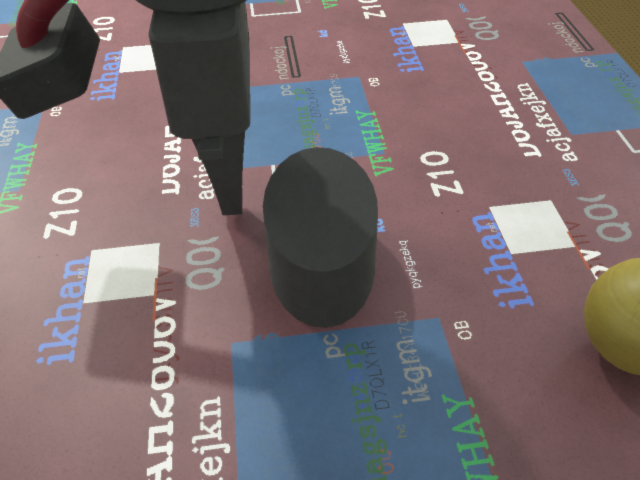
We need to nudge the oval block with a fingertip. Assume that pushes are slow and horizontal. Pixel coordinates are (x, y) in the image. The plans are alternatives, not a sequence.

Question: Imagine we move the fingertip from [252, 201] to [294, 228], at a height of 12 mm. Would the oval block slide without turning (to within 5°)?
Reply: Yes

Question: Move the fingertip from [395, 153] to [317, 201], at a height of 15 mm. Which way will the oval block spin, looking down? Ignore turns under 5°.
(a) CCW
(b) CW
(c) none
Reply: a

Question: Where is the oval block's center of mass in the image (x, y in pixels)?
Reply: [320, 232]
